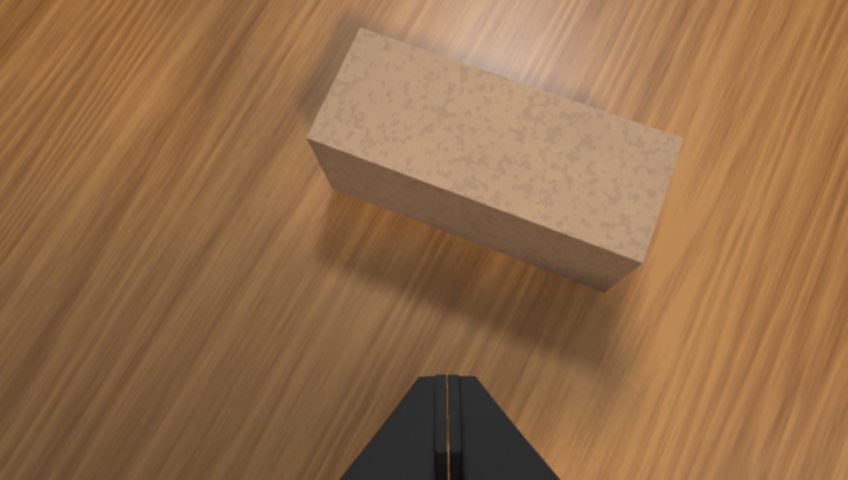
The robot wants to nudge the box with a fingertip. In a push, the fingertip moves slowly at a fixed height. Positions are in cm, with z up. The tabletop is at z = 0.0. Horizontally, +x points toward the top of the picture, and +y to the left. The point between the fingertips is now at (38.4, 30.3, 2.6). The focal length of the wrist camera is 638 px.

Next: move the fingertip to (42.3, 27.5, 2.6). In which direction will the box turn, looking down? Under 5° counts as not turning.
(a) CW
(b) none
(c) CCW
c
